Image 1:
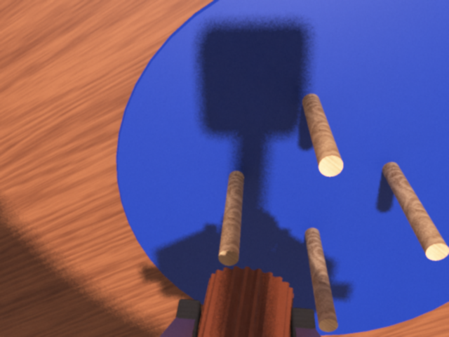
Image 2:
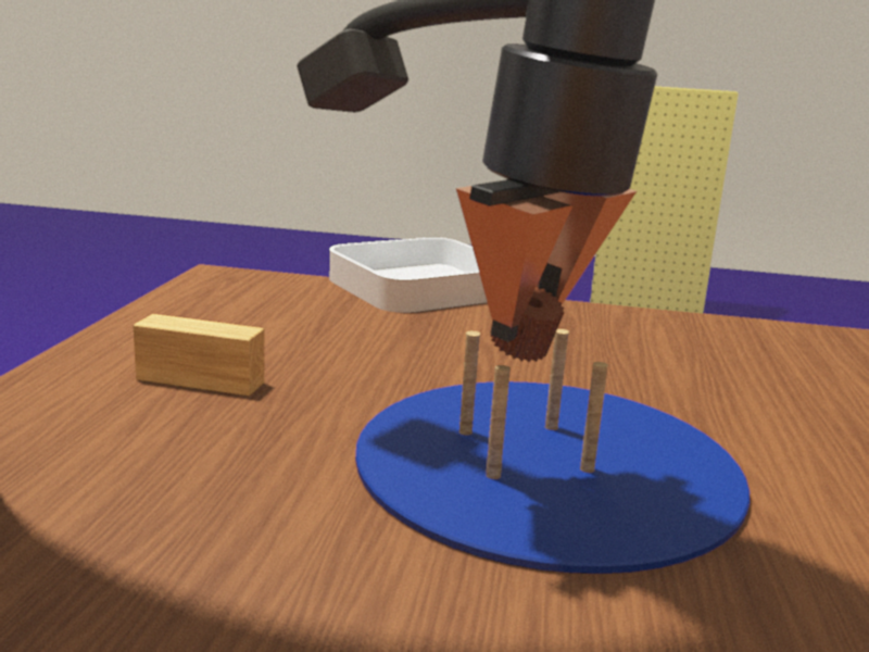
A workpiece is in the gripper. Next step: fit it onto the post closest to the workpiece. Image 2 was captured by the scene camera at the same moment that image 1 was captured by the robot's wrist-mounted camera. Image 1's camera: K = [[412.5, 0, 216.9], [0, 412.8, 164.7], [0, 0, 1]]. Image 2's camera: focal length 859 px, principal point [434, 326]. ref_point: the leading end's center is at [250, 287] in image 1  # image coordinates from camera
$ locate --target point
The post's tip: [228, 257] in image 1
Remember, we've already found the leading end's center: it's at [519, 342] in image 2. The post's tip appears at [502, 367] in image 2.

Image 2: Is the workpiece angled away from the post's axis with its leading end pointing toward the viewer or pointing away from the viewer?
Away

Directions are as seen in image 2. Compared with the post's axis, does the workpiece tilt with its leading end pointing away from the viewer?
Yes

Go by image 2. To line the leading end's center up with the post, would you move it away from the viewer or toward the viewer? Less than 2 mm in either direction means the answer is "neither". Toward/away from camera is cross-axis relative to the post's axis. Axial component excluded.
Toward

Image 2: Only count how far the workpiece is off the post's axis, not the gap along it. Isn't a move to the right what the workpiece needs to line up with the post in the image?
No

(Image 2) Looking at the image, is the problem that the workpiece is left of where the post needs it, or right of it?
It's right of it.

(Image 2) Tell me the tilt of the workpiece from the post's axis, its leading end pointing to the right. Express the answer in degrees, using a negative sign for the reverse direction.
-13
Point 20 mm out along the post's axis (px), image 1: [224, 302]
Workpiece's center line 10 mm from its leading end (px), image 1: [246, 317]
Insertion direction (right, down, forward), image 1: [0.09, -0.48, 0.87]
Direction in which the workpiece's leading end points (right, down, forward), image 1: [0.19, -0.73, 0.65]
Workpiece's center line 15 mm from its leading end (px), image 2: [529, 316]
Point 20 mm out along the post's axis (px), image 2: [506, 325]
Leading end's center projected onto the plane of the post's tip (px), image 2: [517, 364]
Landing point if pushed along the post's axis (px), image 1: [251, 265]
